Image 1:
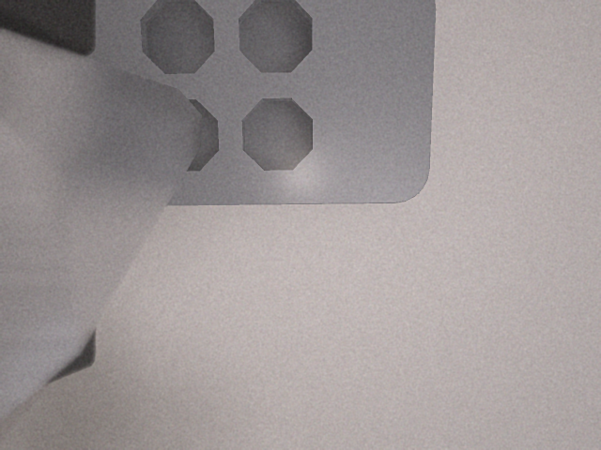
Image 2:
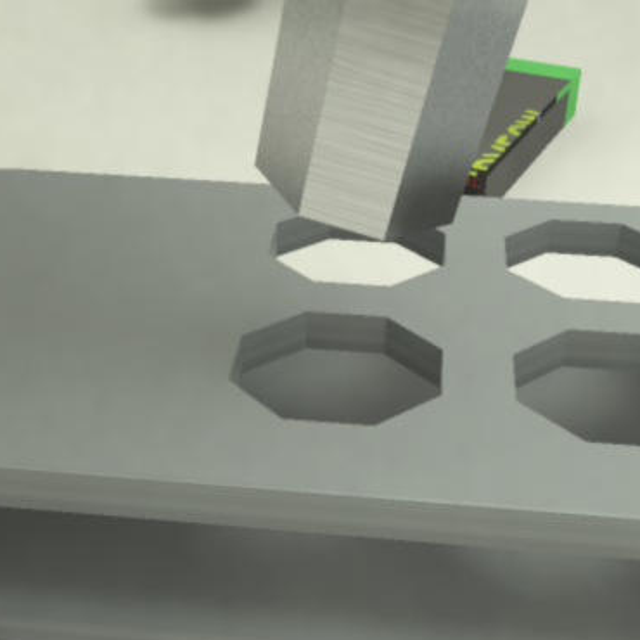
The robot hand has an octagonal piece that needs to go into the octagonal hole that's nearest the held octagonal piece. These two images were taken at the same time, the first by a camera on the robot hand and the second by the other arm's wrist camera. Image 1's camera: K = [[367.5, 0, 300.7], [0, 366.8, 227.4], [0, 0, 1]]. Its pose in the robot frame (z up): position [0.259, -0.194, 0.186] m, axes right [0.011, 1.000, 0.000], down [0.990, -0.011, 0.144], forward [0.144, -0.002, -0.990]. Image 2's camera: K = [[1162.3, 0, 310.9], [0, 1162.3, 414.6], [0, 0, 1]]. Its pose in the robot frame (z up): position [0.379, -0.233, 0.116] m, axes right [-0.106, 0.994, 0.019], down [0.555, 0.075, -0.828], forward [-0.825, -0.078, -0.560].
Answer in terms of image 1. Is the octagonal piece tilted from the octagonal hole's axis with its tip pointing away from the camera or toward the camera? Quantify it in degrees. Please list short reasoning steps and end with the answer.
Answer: Tip at (162, 127)
50 mm back along its center line: (123, 141)
If it were straight, that would be at (67, 94)
The difference has a component of 60.4 px toward the camera
At about 5.09 px/mm, that's 60.4 / 5.09 = 11.9 mm
Its tail end leans asin(11.9 / 50) = 14° that way, so its tip points away from the camera
=> Away, 14 degrees
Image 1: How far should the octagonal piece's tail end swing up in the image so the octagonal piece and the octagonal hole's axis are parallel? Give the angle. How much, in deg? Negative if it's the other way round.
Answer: 6
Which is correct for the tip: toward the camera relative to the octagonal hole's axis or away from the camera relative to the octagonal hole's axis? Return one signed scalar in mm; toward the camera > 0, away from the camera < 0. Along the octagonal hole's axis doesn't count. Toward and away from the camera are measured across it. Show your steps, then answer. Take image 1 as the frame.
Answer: Image 1: tip at (162, 127), octagonal hole at (183, 135)
Image 2: tip at (361, 172), octagonal hole at (337, 364)
Let g be the gap along the axis, d the offset away from image 1's camera, and s the offset downward in image 1
s ≈ -0.6 mm
In image 1 it looks 7.0 mm out along the axis: 0.31 g + 0.95 d + 0.01 s = 7.0
In image 2 it looks 23.9 mm out along the axis: 0.85 g + 0.2 d - 0.48 s = 23.9
Solving: g = 28.2 mm, d = -1.8 mm
=> 1.8
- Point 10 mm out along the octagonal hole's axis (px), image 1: (174, 133)
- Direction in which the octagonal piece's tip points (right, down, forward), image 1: [-0.19, -0.31, 0.93]
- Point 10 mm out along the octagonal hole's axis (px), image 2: (340, 300)
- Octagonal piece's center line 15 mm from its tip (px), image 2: (389, 63)
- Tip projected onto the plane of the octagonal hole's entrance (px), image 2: (352, 365)
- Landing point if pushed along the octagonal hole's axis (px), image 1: (188, 135)
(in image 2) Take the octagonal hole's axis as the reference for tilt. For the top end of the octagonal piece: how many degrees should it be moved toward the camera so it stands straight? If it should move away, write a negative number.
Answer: -11°
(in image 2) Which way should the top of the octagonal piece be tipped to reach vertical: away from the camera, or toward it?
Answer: away
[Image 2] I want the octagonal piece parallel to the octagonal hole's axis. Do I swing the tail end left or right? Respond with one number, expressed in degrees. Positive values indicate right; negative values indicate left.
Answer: -10
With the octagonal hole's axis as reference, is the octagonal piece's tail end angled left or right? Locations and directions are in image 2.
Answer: Right
